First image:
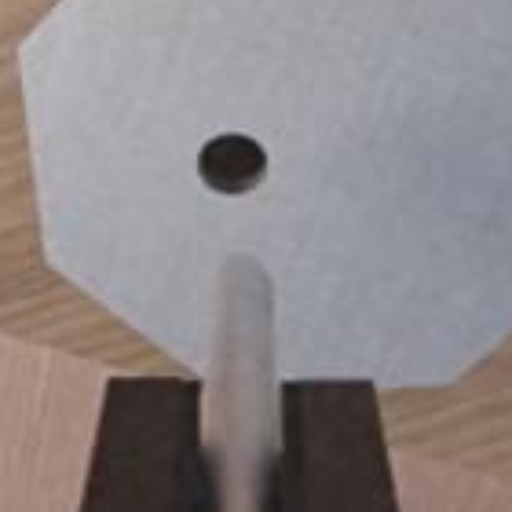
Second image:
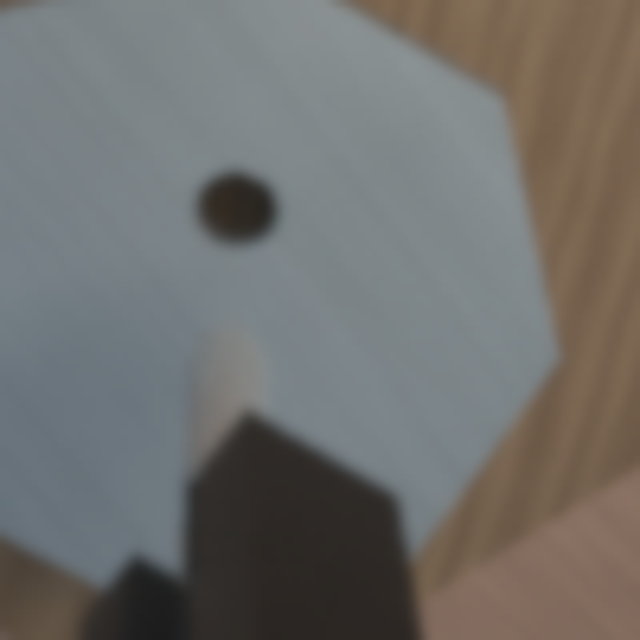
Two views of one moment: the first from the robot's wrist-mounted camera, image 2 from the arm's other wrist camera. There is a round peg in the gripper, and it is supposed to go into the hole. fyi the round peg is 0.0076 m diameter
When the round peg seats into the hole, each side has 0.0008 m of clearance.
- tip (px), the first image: [241, 272]
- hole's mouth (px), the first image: [233, 165]
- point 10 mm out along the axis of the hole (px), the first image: [230, 202]
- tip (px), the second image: [228, 344]
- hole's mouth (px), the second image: [236, 211]
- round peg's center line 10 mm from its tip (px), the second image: [228, 393]
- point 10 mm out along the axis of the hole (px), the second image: [232, 245]
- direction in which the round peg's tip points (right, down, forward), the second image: [0.00, -0.43, 0.90]
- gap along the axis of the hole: 29.6 mm
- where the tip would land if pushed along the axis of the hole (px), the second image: [241, 233]
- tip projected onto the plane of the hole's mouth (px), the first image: [247, 152]
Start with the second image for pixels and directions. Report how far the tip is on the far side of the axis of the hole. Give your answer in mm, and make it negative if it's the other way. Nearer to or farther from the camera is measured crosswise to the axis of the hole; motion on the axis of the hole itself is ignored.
2.6
